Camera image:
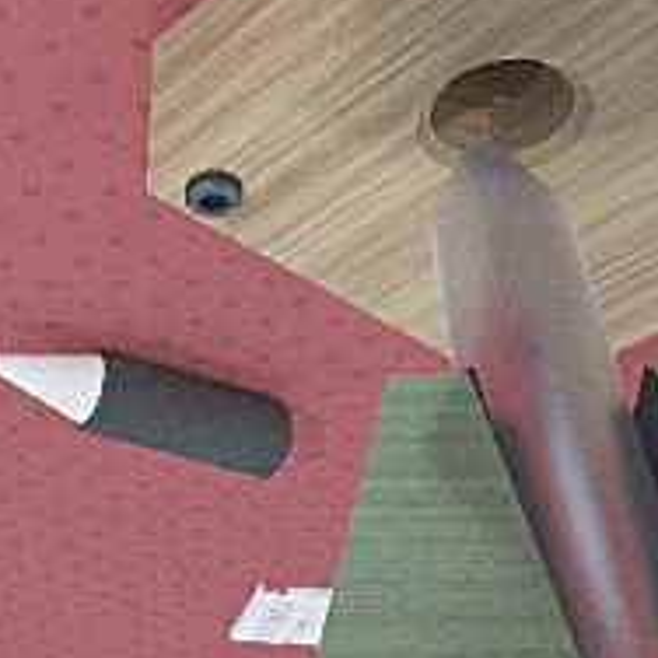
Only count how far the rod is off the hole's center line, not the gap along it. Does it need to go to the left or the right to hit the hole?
right

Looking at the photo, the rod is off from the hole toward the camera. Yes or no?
No

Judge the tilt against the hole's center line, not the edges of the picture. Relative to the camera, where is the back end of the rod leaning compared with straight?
Toward the camera
